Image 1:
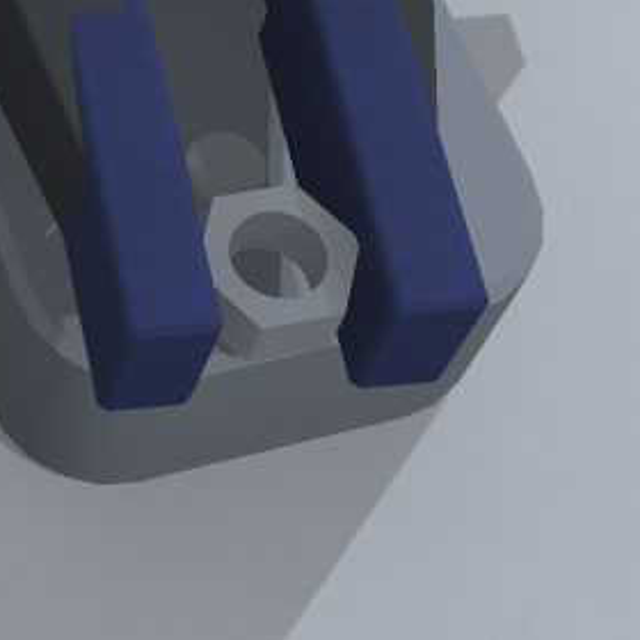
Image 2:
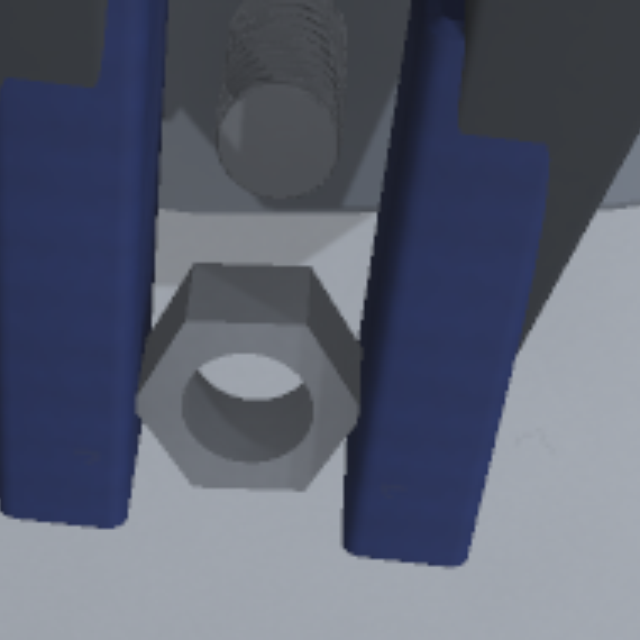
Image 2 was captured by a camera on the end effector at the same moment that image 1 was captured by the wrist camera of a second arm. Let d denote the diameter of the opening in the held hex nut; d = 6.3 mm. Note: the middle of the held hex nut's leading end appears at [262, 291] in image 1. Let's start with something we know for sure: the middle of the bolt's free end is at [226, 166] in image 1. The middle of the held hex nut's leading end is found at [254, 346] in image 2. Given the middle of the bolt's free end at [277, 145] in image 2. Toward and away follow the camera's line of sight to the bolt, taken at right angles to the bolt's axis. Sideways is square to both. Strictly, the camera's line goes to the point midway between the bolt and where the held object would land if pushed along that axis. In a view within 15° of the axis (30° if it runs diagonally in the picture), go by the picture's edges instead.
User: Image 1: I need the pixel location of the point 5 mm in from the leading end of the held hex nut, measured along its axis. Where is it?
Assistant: [278, 255]
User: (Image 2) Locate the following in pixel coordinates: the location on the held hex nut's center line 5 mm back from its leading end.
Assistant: [247, 408]
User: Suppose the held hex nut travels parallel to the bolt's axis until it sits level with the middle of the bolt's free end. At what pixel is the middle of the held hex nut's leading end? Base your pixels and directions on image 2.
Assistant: [255, 330]
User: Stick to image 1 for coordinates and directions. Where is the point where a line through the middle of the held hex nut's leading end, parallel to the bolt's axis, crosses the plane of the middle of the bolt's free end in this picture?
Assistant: [258, 300]
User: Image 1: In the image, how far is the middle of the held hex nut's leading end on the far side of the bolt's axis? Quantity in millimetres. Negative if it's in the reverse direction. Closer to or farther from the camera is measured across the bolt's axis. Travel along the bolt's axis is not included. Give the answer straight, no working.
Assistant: -8.6
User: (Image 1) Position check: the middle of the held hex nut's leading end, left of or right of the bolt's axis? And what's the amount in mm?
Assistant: right, 5.3 mm
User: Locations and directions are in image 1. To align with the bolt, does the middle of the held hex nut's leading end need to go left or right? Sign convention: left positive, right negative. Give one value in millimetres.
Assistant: 5.3
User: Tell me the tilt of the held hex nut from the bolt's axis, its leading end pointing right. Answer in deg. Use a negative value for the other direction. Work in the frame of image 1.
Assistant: 1
